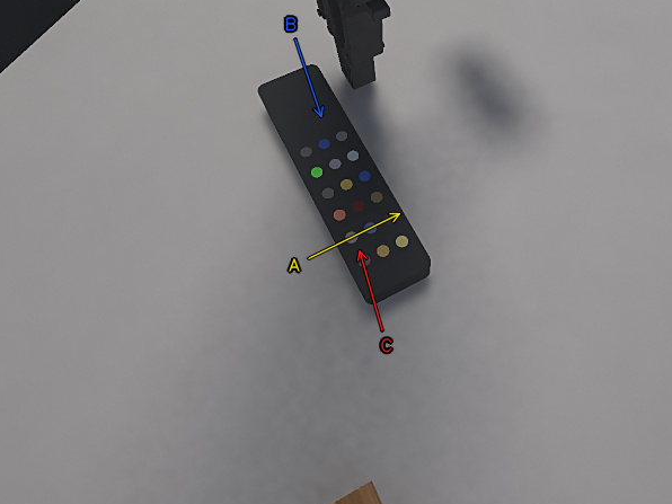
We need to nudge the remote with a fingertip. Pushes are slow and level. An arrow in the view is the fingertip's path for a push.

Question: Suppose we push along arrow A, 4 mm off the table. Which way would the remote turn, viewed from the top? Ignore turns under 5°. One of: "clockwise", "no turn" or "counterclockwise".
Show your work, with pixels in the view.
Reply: The push goes from (308, 258) to (399, 213).
In the view, it goes mostly right.
The center of mass is at (340, 176).
The push's line passes below the center of mass.
Pushing right, below the center of mass, turns it counterclockwise.
Answer: counterclockwise
